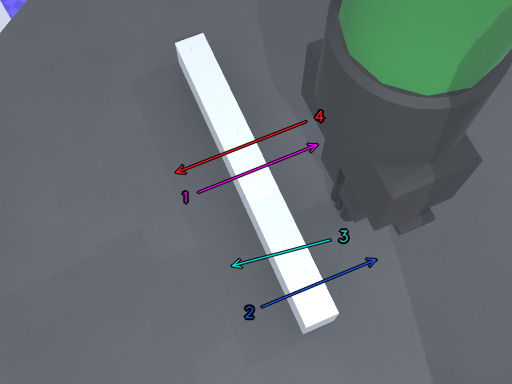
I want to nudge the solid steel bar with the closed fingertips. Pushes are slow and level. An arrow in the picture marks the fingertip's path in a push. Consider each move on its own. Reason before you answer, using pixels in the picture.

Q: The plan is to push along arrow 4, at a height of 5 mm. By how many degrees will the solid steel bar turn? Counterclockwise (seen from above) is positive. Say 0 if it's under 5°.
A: Center of mass: (249, 173)
Path: (306, 121) to (176, 172)
Looking along the push, its line passes 25 mm right of the center of mass.
Pushing on the right turns it counterclockwise.
Answer: 33

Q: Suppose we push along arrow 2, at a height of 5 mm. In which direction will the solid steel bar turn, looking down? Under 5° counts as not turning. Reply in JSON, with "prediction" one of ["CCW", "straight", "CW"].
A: Center of mass: (249, 173)
Path: (262, 306) to (375, 259)
Looking along the push, its line passes 87 mm right of the center of mass.
Pushing on the right turns it counterclockwise.
Answer: {"prediction": "CCW"}
